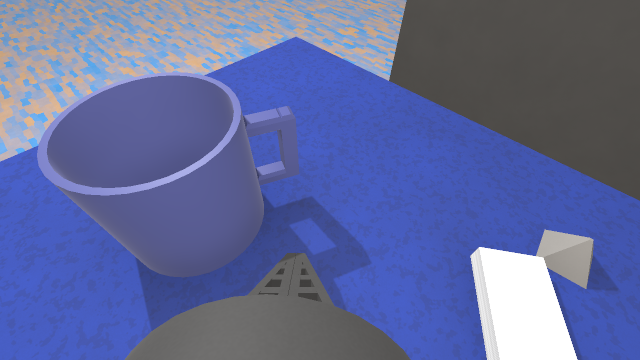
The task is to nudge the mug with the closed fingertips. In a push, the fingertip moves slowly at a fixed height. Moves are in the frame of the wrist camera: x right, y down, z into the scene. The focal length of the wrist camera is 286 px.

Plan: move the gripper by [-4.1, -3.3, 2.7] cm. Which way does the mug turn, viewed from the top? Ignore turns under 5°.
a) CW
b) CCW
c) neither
b
